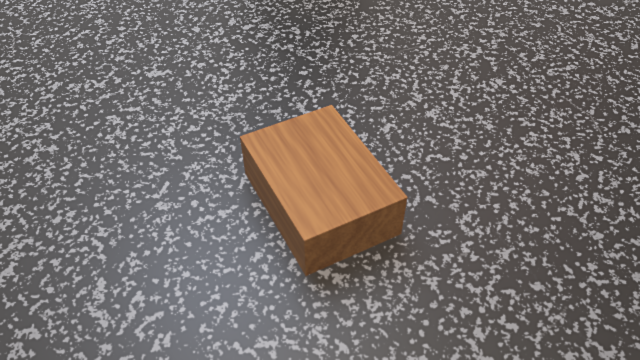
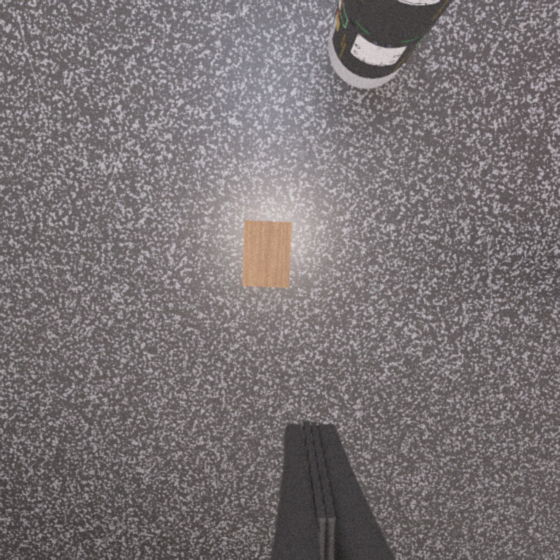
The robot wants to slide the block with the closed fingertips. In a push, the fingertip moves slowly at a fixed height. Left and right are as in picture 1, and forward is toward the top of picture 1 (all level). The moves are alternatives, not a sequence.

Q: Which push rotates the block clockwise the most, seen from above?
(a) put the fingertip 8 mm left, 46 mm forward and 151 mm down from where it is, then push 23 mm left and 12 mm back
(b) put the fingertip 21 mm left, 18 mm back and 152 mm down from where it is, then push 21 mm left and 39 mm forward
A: (b)

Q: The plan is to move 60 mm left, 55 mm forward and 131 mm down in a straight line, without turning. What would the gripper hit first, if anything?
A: Nothing

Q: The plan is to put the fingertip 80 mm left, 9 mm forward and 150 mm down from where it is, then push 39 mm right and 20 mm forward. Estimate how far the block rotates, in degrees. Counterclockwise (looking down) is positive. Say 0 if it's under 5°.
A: 0
